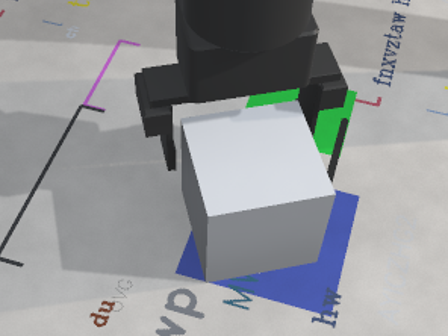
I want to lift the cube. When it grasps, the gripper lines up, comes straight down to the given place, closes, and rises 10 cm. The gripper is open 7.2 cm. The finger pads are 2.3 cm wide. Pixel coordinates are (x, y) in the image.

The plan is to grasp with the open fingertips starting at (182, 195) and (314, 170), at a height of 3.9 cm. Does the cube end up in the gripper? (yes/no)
yes
